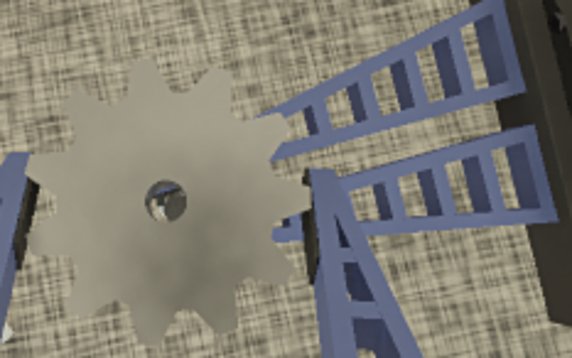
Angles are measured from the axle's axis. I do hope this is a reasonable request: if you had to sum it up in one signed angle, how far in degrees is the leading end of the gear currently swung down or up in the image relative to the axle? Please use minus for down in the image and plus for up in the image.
-5°

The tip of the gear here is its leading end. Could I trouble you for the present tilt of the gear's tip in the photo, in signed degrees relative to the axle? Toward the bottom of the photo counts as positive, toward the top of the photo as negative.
+5°

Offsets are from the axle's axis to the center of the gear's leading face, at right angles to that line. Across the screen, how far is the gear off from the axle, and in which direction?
2 mm to the left

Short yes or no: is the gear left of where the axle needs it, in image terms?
Yes

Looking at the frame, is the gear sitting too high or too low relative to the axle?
Too high
